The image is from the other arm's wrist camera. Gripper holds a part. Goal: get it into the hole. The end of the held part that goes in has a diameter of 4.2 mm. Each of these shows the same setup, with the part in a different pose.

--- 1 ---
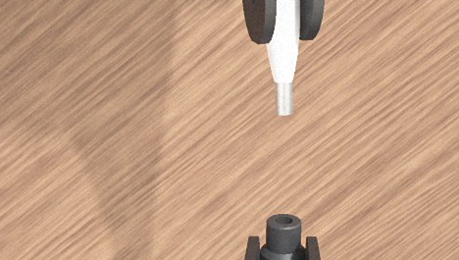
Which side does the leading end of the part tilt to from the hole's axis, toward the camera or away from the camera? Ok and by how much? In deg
2° away
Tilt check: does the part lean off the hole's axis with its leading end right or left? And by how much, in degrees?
3° right
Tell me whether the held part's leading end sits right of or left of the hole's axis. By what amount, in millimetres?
1 mm left
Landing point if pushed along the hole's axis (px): [281, 213]

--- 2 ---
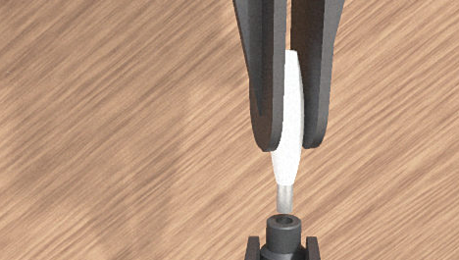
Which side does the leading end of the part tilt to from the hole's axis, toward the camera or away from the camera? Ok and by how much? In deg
0°
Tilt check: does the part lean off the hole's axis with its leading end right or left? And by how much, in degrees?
0°
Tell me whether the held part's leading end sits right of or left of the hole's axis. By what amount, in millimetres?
0 mm
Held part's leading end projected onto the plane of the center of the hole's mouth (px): [283, 220]
